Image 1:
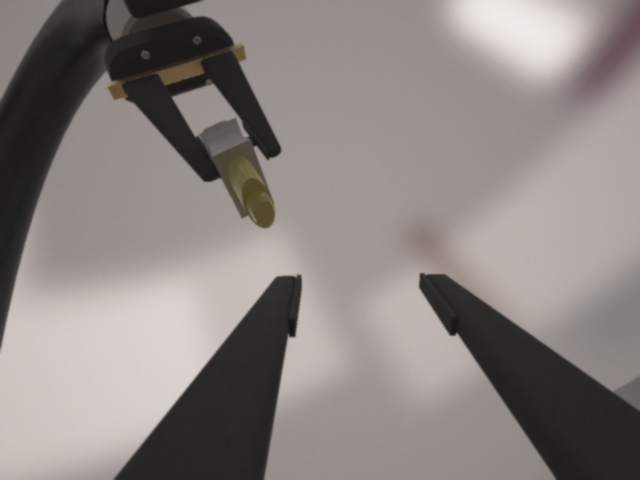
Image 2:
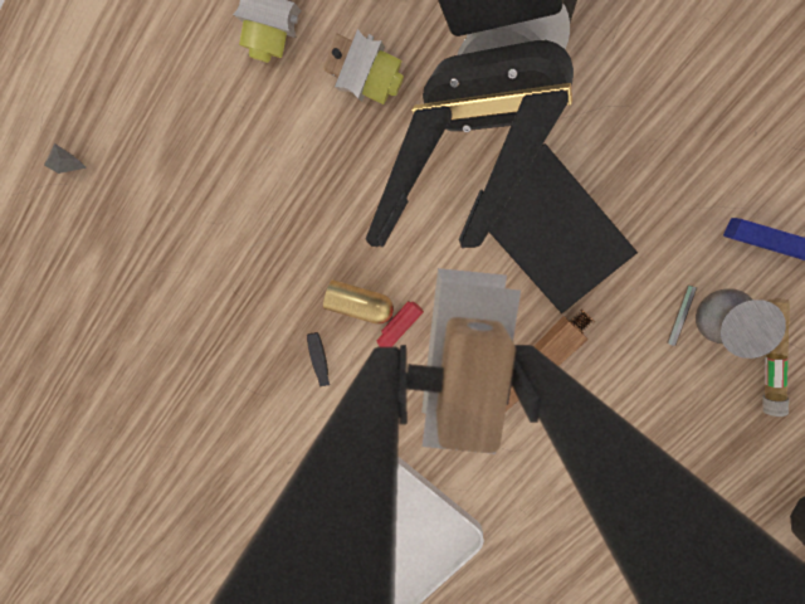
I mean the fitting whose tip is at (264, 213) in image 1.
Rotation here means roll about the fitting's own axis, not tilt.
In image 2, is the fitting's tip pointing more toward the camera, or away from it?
Away
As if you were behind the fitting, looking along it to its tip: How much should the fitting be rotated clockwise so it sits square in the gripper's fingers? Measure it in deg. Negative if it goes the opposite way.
-6
